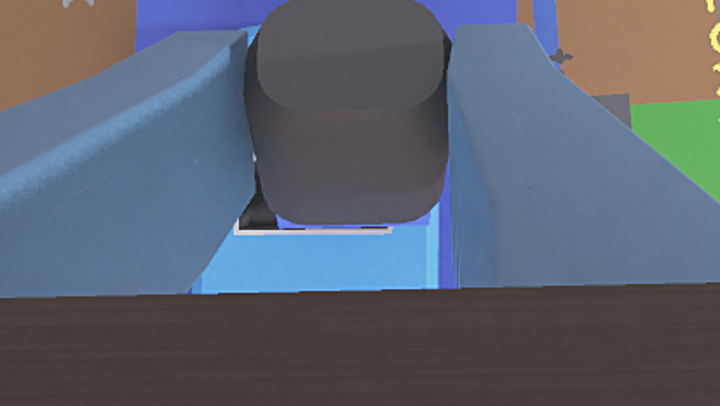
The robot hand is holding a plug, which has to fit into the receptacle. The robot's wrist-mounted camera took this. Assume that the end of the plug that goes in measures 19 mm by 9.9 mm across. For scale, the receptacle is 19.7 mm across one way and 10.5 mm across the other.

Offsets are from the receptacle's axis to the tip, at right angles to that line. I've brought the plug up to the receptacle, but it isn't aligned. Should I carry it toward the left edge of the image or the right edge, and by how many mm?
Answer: The left edge, 5.7 mm
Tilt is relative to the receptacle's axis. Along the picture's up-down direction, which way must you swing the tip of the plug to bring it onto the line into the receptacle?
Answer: Upward
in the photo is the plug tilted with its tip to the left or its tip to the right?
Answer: left
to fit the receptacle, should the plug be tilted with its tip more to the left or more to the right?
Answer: right
